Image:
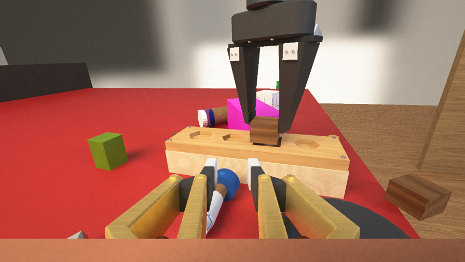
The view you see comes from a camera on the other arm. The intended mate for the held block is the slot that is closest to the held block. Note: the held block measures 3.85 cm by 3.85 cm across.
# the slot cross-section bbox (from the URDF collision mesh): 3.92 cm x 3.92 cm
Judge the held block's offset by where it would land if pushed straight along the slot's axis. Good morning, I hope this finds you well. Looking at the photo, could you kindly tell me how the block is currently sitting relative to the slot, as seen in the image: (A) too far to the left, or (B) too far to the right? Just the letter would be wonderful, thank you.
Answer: A
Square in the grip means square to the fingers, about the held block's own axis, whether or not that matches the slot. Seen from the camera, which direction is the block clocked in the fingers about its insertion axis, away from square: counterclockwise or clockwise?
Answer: counterclockwise
